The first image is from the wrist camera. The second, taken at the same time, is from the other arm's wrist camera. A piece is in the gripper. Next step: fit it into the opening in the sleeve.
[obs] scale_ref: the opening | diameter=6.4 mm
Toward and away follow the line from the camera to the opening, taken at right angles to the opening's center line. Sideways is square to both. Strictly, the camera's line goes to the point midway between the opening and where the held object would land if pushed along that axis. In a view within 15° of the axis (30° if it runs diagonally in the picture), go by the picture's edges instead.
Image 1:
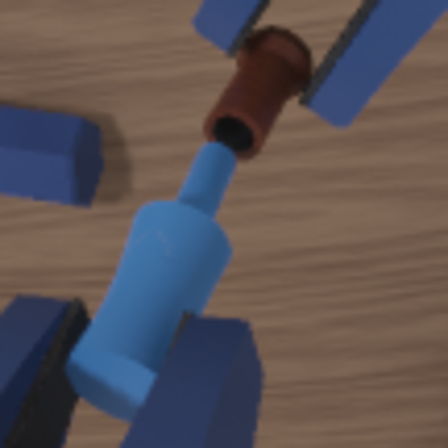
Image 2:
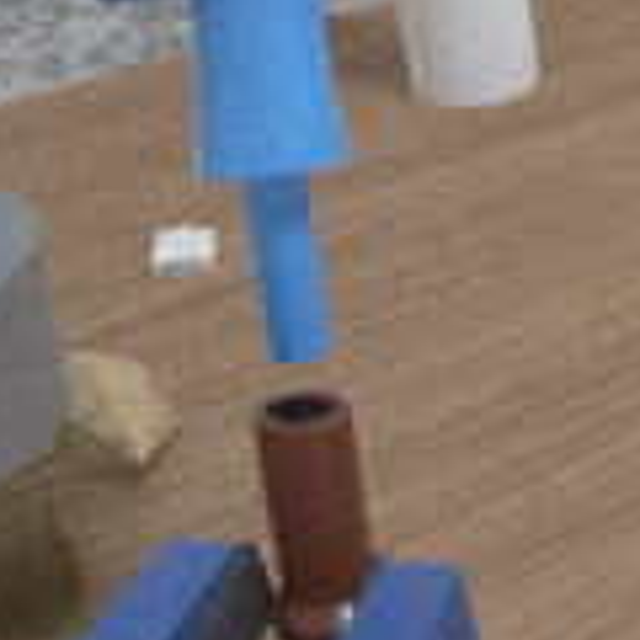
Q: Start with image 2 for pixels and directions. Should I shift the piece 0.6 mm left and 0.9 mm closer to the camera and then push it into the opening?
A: Not yet. Tilt the piece's rear end 2° right and 6° closer to the camera, pivoting on its tip. Then make that move, and push it straight in.
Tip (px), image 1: x=218, y=157
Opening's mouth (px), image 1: x=233, y=134
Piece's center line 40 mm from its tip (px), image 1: x=121, y=384
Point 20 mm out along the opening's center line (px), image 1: x=184, y=220
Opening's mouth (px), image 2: x=301, y=409
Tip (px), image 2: x=301, y=354
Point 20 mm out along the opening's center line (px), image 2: x=275, y=184
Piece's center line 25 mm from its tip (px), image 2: x=261, y=65
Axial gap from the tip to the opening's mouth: 4.7 mm
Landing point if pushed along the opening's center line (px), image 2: x=307, y=405
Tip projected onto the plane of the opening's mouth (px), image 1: x=229, y=138
